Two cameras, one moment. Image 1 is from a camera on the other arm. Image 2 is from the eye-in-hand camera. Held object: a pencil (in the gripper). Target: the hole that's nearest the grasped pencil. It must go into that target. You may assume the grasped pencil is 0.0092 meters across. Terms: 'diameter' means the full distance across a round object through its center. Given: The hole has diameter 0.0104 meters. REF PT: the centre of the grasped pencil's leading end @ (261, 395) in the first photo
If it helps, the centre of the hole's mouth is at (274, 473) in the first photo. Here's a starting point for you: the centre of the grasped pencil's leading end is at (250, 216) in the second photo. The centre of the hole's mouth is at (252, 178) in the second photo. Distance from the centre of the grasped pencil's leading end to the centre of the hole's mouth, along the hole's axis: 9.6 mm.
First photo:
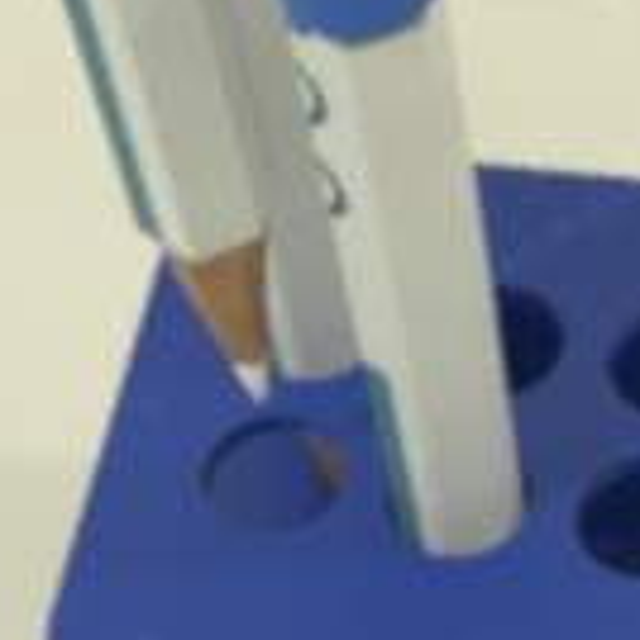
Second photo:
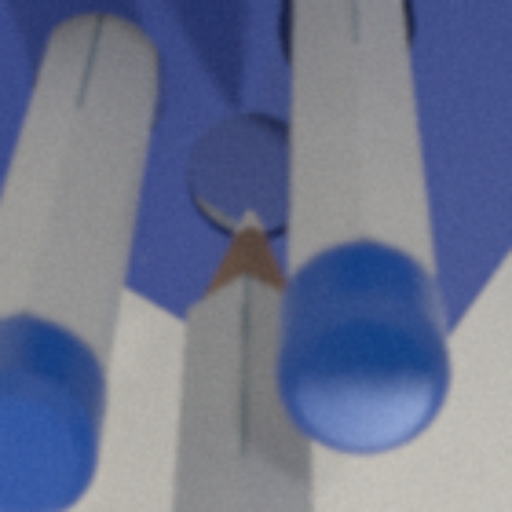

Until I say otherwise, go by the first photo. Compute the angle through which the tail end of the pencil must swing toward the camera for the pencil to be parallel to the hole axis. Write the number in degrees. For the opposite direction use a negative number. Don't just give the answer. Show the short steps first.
Leading end at (261, 395)
30 mm back along its center line: (180, 114)
If it were straight, that would be at (179, 108)
The difference has a component of 5.6 px toward the camera
At about 12.6 px/mm, that's 5.6 / 12.6 = 0.4 mm
Its tail end leans asin(0.4 / 30) = 1° that way, so its leading end points away from the camera
Final answer: -1
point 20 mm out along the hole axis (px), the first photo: (226, 307)
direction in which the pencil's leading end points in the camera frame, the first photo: [0.08, 0.46, 0.89]
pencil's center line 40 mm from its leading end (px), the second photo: (246, 474)
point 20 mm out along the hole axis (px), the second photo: (246, 281)
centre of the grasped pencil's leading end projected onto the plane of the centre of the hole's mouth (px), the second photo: (253, 170)
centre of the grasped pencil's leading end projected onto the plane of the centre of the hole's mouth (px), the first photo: (283, 471)
